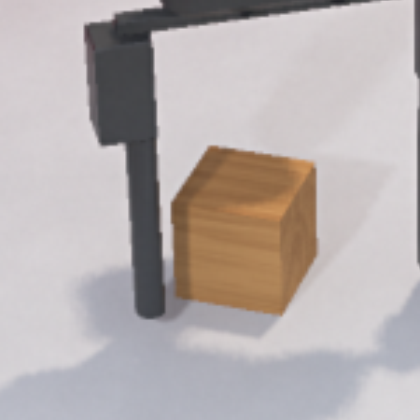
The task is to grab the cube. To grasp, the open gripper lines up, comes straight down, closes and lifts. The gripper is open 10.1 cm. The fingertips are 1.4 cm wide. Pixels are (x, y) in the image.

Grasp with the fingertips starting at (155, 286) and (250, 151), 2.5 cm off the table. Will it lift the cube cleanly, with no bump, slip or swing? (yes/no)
yes
